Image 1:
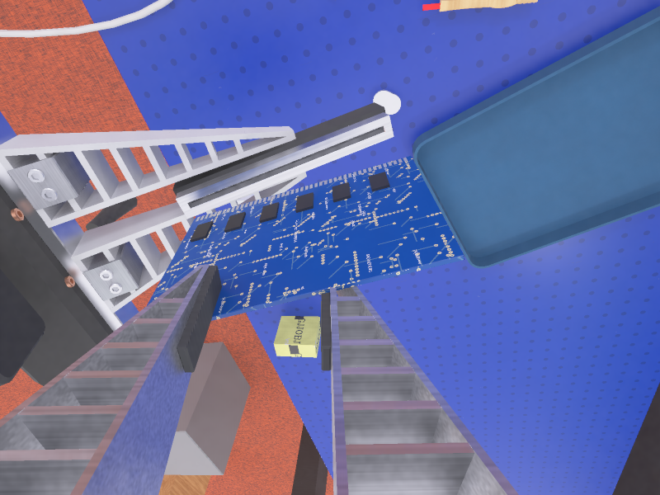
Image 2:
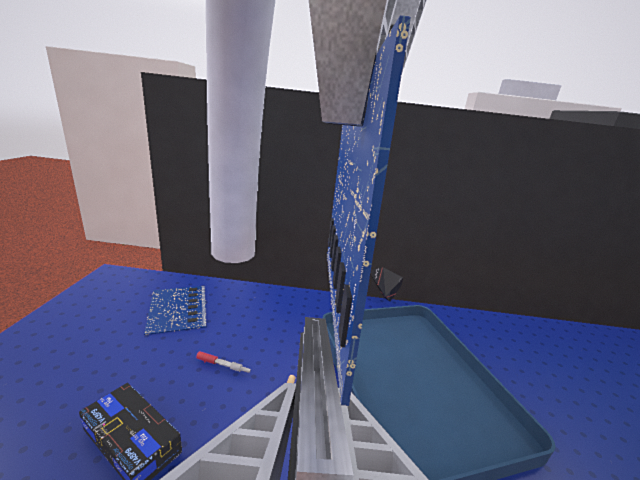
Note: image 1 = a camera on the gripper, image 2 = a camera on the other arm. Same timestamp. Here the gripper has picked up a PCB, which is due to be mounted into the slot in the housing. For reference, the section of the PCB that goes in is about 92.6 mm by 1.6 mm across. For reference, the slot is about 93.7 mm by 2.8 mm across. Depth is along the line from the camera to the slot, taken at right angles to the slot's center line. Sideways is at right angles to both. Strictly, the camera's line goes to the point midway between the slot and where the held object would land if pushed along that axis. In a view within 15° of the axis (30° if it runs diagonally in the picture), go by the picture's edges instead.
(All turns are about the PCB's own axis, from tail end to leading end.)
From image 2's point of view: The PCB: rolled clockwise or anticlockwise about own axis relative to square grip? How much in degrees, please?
17° anticlockwise
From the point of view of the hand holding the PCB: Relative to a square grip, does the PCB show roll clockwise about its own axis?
no
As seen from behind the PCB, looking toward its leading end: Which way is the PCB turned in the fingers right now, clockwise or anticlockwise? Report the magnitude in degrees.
17° anticlockwise
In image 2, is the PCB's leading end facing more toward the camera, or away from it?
away
